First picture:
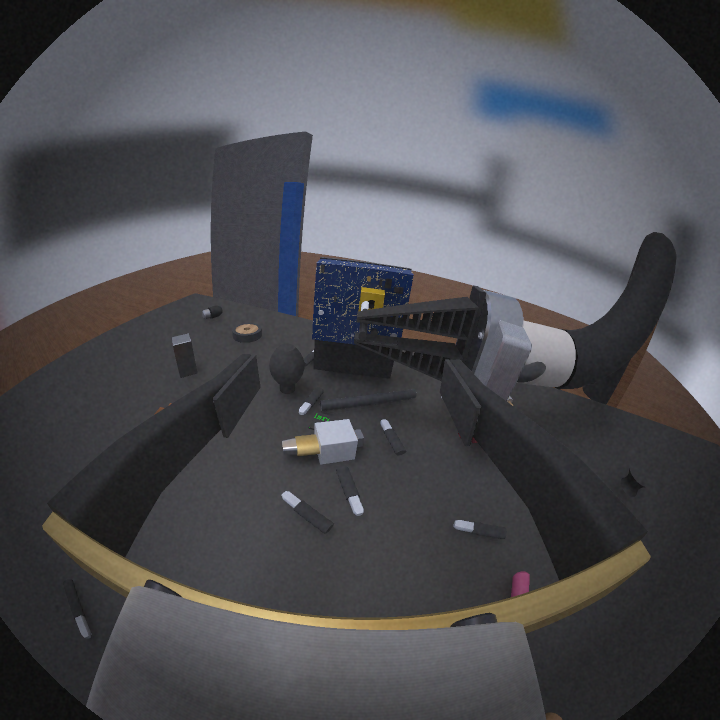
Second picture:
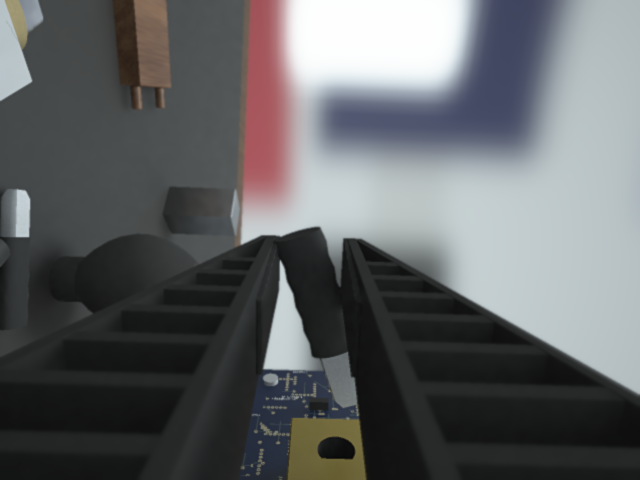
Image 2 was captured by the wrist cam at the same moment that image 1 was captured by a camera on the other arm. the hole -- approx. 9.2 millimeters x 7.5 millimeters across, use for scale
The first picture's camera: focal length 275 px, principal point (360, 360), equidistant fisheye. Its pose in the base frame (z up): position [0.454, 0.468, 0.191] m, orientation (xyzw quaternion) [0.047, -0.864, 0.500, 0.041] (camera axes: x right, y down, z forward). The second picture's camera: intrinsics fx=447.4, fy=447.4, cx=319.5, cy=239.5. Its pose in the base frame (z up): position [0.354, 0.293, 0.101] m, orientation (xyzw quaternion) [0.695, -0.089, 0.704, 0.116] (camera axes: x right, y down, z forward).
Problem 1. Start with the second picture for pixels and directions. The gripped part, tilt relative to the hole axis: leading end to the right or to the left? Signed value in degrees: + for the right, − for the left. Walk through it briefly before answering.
Leading end at (351, 401)
30 mm back along its center line: (316, 293)
If it were straight, that would be at (359, 289)
The difference has a component of 42.1 px to the left
At about 4.4 px/mm, that's 42.1 / 4.4 = 9.6 mm
Its rear end leans asin(9.6 / 30) = 19° that way, so its leading end points to the right
=> +19
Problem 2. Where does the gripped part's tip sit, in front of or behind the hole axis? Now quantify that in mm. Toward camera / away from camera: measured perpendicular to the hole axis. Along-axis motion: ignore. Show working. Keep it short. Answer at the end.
The second picture: leading end at (351, 401), hole at (336, 450)
The first picture: leading end at (366, 303), hole at (371, 304)
Let g be the gap along the axis, d the offset away from the second picture's camera, and s the offset to the right in the second picture
s ≈ 2.8 mm
In the second picture it looks 11.0 mm out along the axis: 0.75 g + 0.66 d - 0.01 s = 11.0
In the first picture it looks -4.9 mm across the axis (right is positive): -0.97 d + 0.23 s = -4.9
Solving: g = 9.7 mm, d = 5.7 mm
=> behind, 5.7 mm
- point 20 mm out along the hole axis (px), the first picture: (371, 311)
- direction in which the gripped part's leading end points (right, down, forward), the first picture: [0.08, -0.74, 0.66]
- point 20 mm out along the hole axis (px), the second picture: (340, 377)
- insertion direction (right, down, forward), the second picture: [-0.04, 0.96, 0.29]
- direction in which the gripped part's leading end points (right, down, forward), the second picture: [0.28, 0.92, 0.27]
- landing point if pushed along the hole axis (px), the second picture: (348, 434)
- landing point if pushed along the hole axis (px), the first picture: (366, 300)
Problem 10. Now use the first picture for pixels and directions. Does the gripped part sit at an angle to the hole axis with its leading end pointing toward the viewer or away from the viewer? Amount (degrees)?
toward, 19°
